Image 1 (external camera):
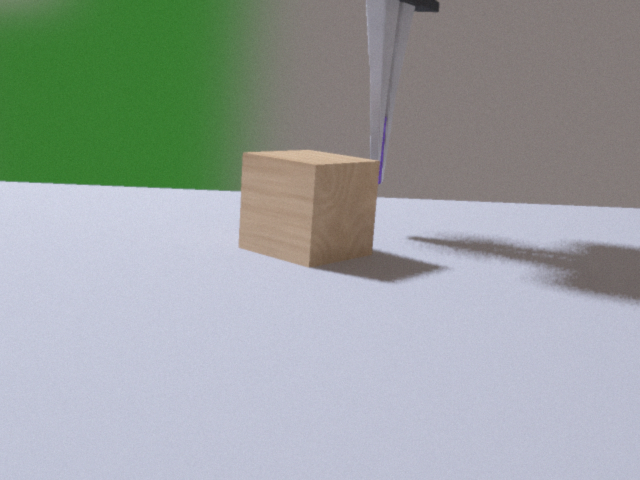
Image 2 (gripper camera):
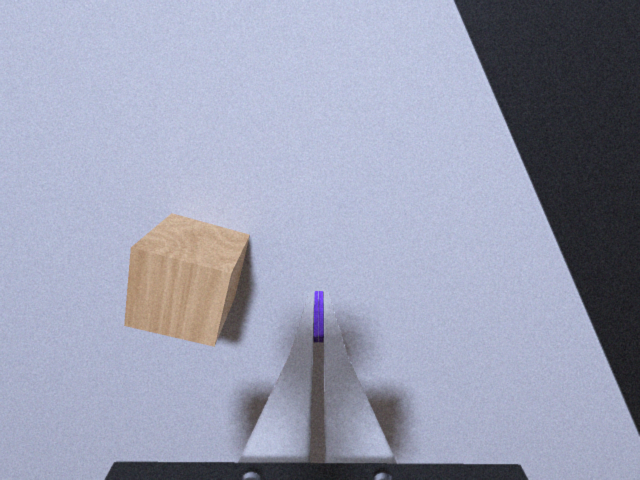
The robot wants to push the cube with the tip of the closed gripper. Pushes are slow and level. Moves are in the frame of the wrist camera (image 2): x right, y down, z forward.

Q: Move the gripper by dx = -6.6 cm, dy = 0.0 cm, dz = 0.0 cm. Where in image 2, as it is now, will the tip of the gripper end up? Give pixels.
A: [199, 292]

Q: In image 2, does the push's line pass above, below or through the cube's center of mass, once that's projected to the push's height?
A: Below it

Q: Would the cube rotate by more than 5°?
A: Yes.

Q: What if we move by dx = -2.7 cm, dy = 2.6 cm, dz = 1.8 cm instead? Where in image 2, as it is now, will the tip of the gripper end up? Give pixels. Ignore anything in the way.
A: [273, 332]

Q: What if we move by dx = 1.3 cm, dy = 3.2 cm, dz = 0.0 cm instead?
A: [342, 352]

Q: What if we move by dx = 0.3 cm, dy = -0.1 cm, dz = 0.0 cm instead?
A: [323, 292]

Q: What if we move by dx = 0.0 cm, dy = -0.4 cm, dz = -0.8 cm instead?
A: [318, 288]

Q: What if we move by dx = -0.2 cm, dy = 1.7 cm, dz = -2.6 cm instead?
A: [314, 337]
